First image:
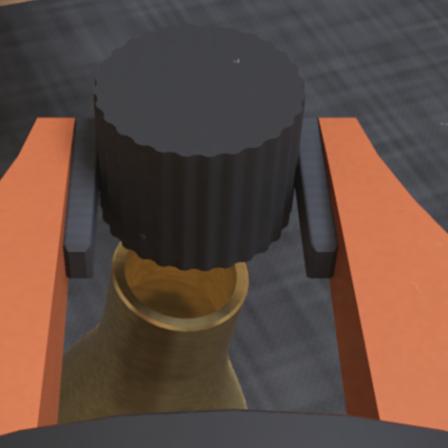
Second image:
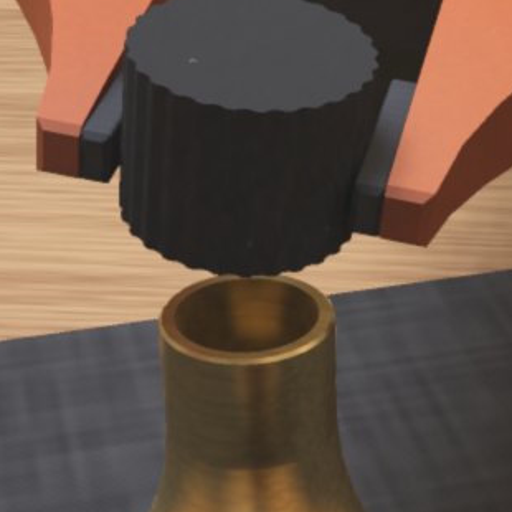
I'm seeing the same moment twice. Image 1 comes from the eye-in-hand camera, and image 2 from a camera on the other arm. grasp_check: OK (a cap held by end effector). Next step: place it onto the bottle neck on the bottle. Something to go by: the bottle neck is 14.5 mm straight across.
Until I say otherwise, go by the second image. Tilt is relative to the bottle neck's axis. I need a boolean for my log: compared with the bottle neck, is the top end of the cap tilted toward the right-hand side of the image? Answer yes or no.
yes
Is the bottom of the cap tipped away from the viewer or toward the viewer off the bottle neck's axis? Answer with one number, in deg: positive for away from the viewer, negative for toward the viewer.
7
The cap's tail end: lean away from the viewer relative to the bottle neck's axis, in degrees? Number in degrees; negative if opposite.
-7
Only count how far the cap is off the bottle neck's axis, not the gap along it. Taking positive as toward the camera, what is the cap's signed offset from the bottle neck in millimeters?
+1.1 mm
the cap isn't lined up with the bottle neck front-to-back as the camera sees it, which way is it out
forward, toward the camera
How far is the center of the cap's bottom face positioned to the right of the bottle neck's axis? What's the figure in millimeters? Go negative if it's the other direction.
-0.2
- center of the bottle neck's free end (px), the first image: x=180, y=270
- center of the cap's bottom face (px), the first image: x=196, y=199
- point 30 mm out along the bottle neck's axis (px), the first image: x=234, y=56
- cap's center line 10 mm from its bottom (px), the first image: x=198, y=121
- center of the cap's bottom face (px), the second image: x=238, y=207
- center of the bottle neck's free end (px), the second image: x=246, y=313
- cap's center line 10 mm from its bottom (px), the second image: x=248, y=95
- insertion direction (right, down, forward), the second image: [0.03, 0.88, 0.47]
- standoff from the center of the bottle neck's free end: 10.3 mm
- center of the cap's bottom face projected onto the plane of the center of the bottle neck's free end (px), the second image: x=243, y=320
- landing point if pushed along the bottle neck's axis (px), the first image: x=180, y=262
